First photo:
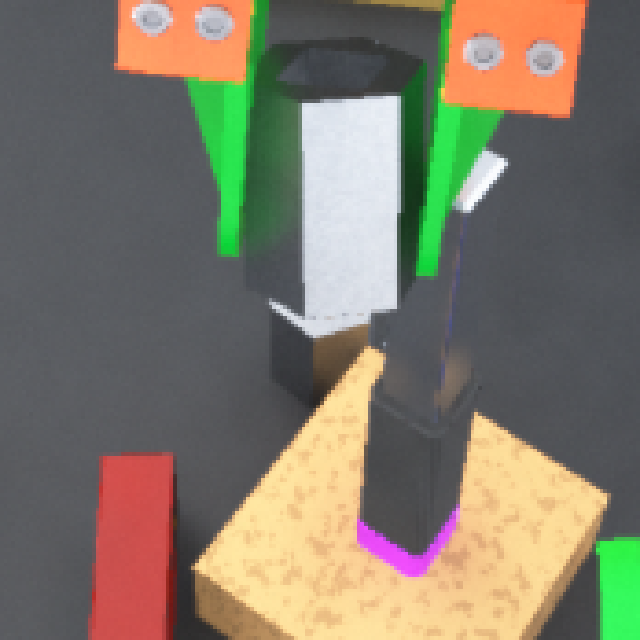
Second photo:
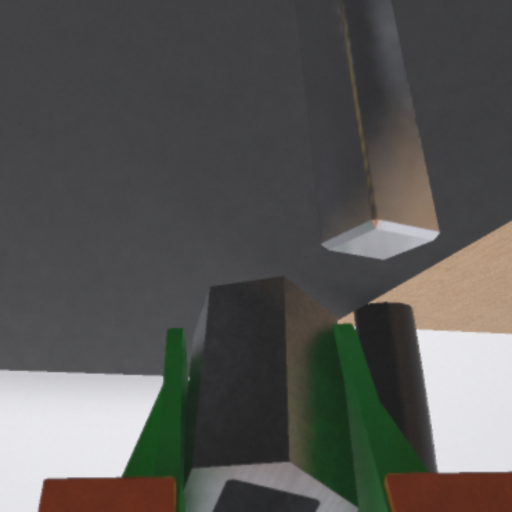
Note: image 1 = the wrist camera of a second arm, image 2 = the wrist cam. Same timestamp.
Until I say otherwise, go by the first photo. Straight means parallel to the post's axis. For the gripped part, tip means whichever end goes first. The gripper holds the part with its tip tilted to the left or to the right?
The tip is tilted to the right.
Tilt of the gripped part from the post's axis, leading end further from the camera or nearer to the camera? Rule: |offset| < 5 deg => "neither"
Nearer
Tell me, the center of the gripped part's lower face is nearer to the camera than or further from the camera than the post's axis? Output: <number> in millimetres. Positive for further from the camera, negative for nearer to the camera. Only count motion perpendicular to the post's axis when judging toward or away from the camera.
-27
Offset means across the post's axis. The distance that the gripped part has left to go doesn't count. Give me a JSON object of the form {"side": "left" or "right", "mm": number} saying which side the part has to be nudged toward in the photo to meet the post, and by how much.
{"side": "right", "mm": 16}
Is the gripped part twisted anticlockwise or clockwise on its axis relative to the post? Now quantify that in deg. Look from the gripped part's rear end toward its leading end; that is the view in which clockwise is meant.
Anticlockwise, 16 deg
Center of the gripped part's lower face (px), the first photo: [335, 277]
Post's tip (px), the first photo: [454, 164]
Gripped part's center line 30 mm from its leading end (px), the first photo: [334, 86]
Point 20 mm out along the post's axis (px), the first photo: [465, 85]
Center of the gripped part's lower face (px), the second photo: [263, 324]
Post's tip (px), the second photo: [380, 245]
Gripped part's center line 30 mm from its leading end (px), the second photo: [262, 492]
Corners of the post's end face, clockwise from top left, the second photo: [328, 250], [375, 228], [433, 240], [383, 259]
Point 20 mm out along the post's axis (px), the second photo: [402, 389]
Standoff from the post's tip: 6 mm
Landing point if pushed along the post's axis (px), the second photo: [261, 292]
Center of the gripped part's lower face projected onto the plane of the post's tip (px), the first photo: [334, 299]
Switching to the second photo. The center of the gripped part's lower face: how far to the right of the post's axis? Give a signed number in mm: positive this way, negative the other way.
-20
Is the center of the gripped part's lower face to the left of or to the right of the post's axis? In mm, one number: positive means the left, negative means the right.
20
